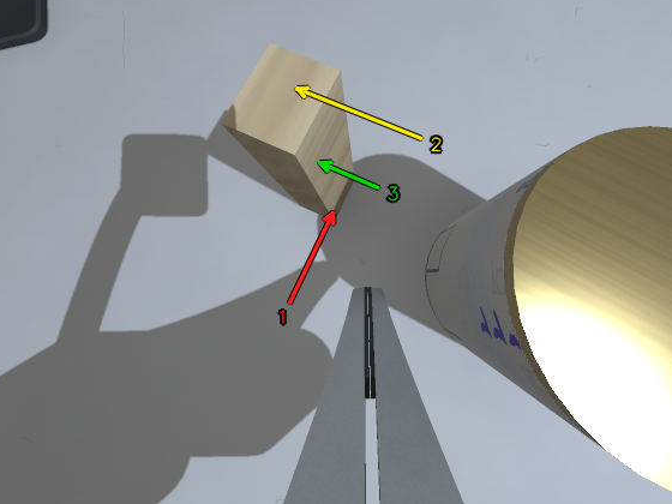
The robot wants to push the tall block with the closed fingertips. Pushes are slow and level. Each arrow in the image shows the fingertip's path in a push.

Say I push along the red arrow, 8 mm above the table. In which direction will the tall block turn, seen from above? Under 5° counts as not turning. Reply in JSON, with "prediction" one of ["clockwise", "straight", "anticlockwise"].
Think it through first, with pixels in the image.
The push goes from [289, 302] to [333, 212].
In the image, it goes mostly up.
The center of mass is at [313, 161]. Projected to the push's height, it's at [326, 188].
The push's line passes right of the center of mass.
Pushing up, right of the center of mass, turns it counterclockwise.
Answer: {"prediction": "anticlockwise"}
